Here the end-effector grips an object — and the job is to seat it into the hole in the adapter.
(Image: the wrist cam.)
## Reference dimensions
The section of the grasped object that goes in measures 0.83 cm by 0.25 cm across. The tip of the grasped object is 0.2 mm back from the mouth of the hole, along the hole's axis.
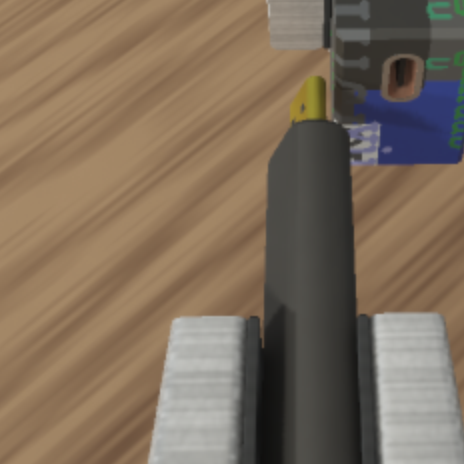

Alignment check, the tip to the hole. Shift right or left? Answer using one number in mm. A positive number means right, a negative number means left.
11.6

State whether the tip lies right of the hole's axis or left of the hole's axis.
Left

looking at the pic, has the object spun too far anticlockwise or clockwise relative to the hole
clockwise

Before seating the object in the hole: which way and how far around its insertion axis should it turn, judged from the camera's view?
counterclockwise 19°
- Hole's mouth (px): [402, 78]
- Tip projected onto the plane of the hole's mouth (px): [307, 91]

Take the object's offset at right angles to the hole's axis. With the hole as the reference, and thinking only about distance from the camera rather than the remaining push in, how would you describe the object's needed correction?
Closer to the camera

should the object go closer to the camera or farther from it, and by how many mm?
closer to the camera, 2.0 mm
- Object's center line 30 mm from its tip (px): [309, 367]

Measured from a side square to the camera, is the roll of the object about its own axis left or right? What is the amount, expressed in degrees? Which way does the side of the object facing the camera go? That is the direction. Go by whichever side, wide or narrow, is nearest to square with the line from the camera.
Right, 19°
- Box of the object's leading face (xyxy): [290, 74, 325, 109]
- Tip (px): [307, 92]

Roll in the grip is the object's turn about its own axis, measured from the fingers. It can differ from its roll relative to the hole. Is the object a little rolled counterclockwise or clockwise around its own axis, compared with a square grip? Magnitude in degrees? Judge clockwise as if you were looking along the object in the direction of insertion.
Clockwise, 19°
